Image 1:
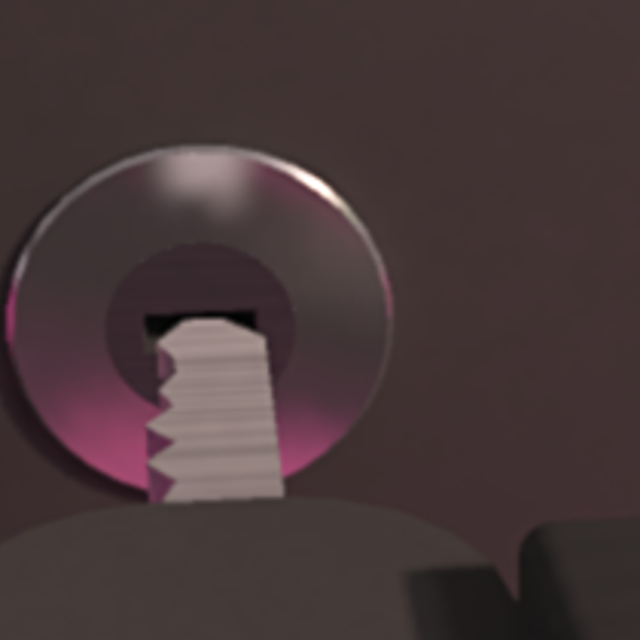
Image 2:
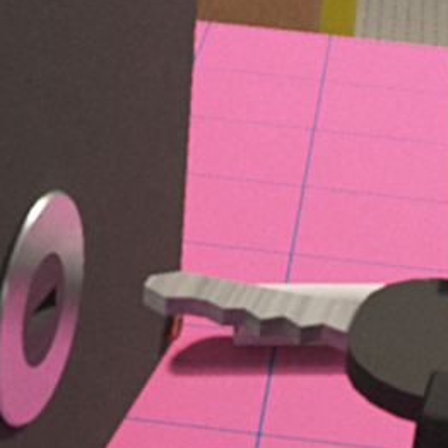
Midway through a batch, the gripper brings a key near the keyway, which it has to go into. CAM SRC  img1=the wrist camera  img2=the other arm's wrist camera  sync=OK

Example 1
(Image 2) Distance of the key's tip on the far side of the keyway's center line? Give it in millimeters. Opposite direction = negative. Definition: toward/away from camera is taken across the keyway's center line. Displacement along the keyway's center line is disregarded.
-2.3

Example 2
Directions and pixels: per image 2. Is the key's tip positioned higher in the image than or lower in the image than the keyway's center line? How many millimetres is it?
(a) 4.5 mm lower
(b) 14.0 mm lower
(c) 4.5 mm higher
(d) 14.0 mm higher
c

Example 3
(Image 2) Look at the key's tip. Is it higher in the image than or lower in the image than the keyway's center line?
higher

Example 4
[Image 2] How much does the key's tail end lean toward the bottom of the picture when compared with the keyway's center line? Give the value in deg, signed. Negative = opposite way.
0

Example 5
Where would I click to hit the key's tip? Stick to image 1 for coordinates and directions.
[203, 337]

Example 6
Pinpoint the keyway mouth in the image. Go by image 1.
[200, 330]

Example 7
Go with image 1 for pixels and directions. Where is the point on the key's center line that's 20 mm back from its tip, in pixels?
[212, 495]

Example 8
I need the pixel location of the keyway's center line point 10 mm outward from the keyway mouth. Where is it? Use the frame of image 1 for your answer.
[203, 394]

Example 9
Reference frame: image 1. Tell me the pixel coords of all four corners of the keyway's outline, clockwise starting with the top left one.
[142, 314], [257, 308], [258, 347], [144, 353]

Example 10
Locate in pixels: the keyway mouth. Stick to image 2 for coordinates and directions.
[43, 310]

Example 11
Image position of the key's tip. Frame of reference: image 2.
[147, 289]

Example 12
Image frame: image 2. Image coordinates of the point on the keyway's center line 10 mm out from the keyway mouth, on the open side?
[127, 326]

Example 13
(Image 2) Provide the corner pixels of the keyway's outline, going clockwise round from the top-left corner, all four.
[56, 283], [56, 305], [30, 337], [30, 314]

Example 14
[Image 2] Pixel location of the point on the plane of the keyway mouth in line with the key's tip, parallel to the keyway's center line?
[44, 269]

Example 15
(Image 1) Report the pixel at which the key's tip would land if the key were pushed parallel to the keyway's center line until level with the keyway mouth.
[200, 264]
